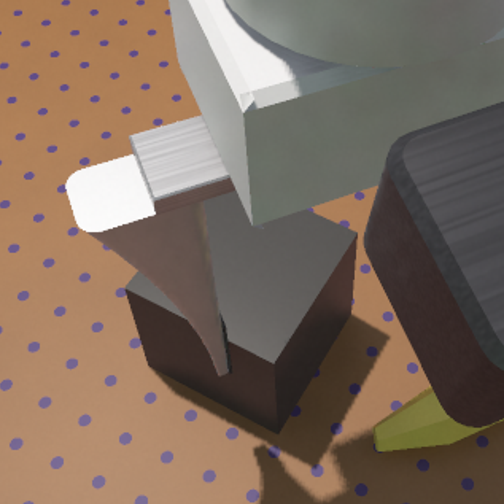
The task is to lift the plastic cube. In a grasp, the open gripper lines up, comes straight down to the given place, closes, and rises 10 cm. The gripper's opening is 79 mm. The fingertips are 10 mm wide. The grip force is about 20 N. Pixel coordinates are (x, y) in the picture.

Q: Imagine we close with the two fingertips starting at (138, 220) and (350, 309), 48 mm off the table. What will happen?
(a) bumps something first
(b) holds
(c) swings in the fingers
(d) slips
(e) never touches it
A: b
